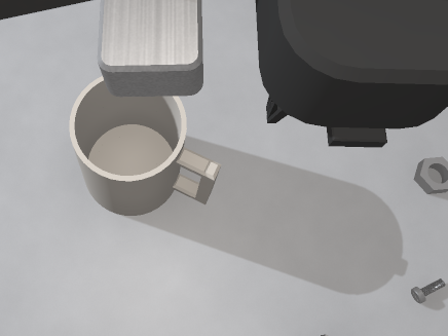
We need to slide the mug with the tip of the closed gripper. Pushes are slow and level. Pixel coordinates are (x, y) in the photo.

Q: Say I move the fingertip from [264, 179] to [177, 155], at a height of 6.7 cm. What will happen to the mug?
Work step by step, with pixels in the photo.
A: In the photo, it goes mostly left.
The center of mass is at [137, 153]. Projected to the push's height, it's at [137, 144].
The push's line passes through the center of mass.
Pushing left, through the center of mass, slides it with almost no turn.
Answer: It slides along with almost no turn.
